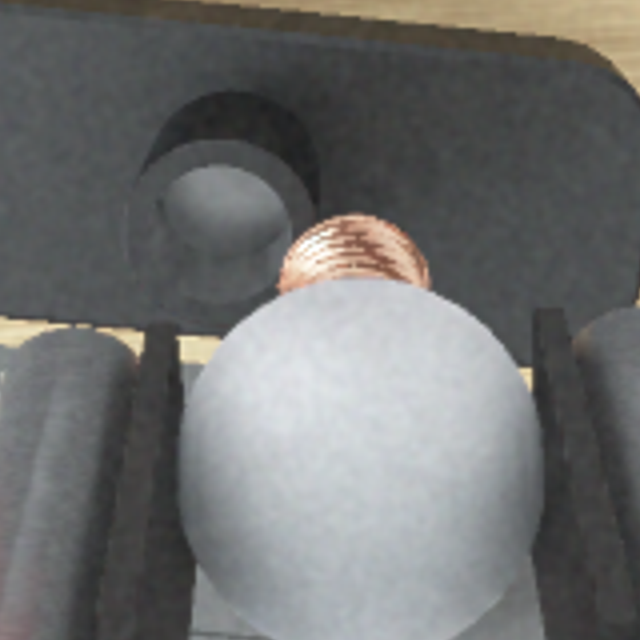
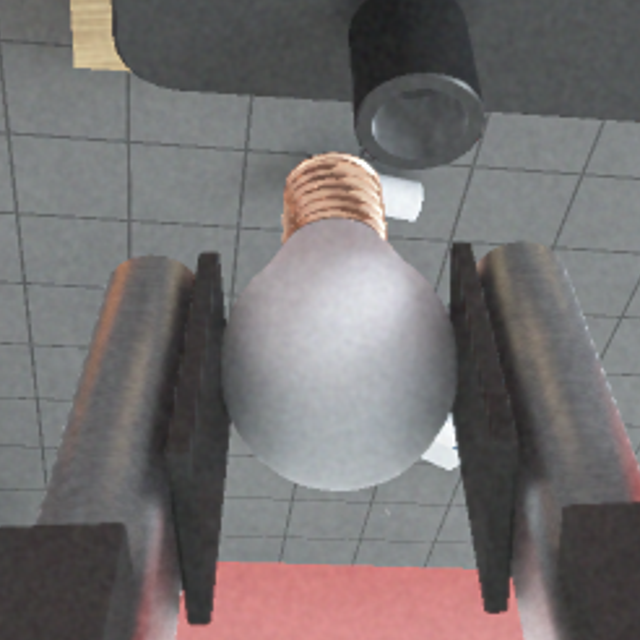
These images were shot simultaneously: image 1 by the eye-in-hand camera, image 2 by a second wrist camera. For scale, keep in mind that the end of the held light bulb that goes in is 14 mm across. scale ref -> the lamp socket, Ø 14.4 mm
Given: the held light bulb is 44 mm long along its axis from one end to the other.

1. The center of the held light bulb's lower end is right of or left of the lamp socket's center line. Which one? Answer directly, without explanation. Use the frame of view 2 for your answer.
left
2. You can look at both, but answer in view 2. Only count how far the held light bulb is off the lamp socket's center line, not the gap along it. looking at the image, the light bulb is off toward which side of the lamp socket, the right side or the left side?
the left side
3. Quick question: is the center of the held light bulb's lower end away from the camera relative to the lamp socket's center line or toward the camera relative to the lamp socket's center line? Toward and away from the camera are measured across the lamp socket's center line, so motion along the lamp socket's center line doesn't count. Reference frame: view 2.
toward
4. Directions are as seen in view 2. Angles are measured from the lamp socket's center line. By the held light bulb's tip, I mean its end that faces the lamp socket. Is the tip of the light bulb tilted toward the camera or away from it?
away
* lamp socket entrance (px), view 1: (219, 235)
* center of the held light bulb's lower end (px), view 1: (354, 279)
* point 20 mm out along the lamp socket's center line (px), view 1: (203, 305)
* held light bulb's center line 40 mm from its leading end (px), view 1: (363, 541)
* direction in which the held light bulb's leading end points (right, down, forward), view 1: [-0.02, -0.30, 0.95]
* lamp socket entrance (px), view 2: (420, 125)
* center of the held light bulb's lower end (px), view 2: (333, 188)
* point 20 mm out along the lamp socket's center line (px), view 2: (433, 226)
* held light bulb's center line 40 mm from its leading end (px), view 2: (341, 431)
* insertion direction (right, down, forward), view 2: [-0.03, -0.64, 0.77]
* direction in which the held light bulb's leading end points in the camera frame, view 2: [-0.03, -0.55, 0.84]
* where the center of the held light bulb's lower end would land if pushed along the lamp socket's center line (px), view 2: (330, 125)
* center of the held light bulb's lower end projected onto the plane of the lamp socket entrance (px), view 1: (352, 236)
